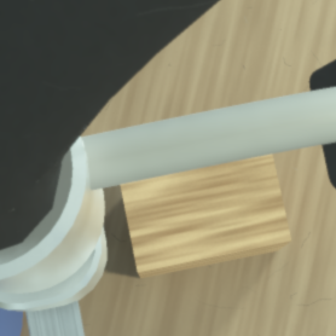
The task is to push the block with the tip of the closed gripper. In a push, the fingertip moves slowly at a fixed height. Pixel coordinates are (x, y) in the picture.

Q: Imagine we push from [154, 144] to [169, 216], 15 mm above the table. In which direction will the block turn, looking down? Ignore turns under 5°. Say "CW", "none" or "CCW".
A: CCW
